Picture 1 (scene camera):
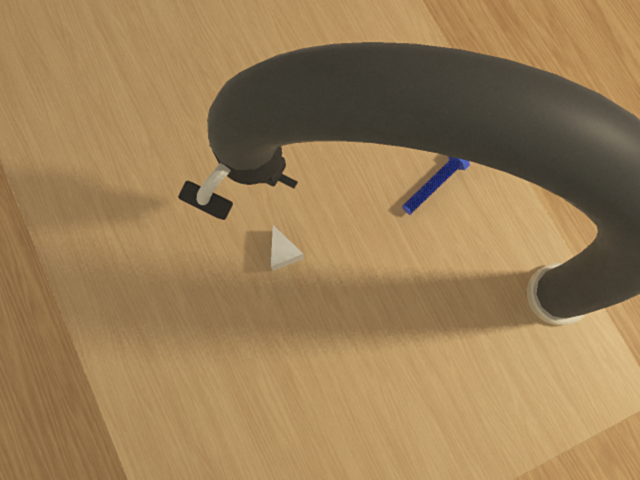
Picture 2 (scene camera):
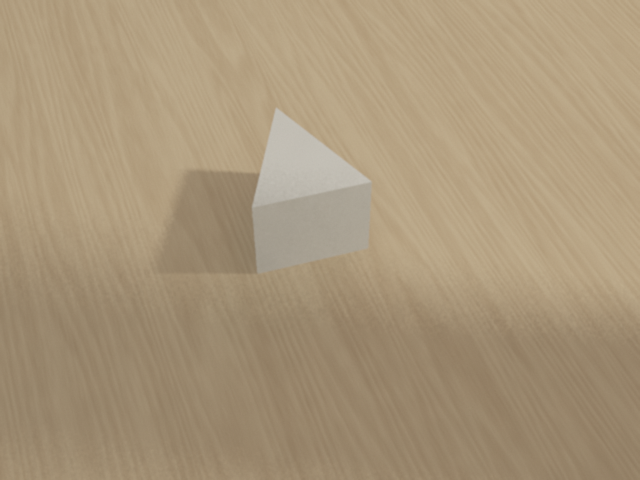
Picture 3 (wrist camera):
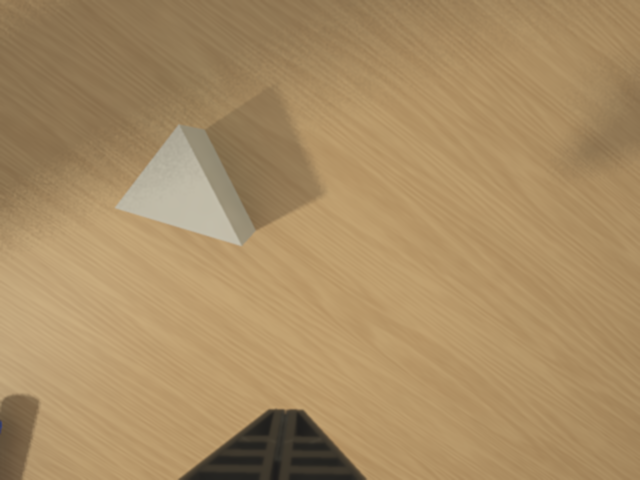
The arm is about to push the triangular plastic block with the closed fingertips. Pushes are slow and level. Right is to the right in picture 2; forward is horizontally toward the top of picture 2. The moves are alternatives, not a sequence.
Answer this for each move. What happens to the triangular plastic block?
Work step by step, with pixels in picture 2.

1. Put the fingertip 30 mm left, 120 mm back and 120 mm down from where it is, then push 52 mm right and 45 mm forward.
Center of mass: [300, 198]
Path: [176, 290] to [307, 210]
Looking along the push, its line passes 1 mm right of the center of mass.
The fingertip meets that side 48° from head-on, so it slides along it, and the force ends up right of the center of mass.
That turns it counterclockwise.
Answer: It slides, and turns counterclockwise by about 25° (seen from above).

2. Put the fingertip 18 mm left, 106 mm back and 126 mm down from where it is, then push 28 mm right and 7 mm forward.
Center of mass: [300, 198]
Path: [210, 273] to [278, 260]
Looking along the push, its line passes 20 mm right of the center of mass.
Pushing on the right turns it counterclockwise.
Answer: It slides, and turns counterclockwise by about 20° (seen from above).
